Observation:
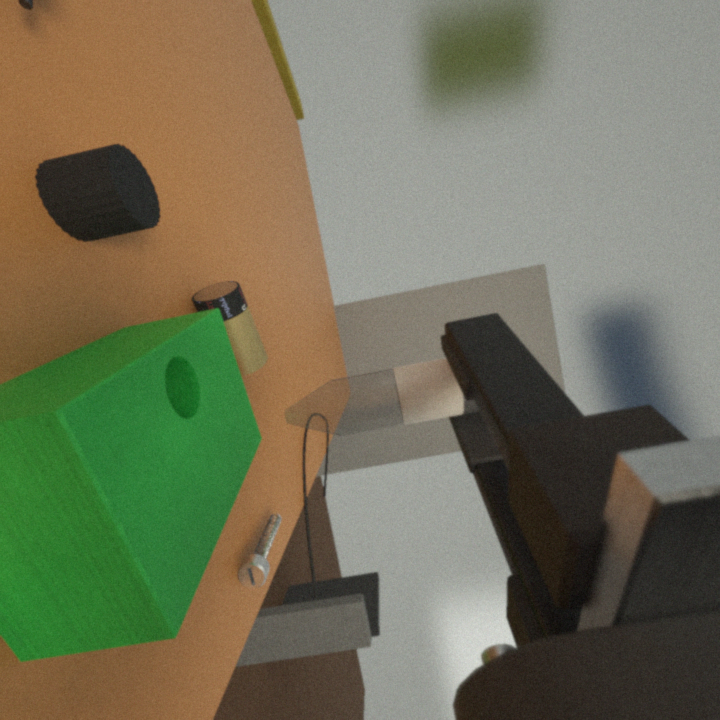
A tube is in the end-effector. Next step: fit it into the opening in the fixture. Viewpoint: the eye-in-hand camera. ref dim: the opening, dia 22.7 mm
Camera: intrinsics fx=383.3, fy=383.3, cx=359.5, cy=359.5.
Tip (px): (286, 416)
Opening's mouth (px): (183, 387)
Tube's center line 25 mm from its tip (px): (359, 403)
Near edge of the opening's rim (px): (165, 388)
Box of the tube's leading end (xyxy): [284, 409, 288, 423]
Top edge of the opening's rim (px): (178, 356)
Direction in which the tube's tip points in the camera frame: [-0.98, 0.19, 0.06]
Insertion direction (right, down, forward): [-0.98, 0.19, 0.06]
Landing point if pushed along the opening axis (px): (185, 435)
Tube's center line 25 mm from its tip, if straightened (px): (359, 403)
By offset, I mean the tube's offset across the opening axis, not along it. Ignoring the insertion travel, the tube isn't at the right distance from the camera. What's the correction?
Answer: Move it farther from the camera.
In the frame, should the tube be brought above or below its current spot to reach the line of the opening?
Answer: Above
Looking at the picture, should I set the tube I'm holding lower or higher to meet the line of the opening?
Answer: higher
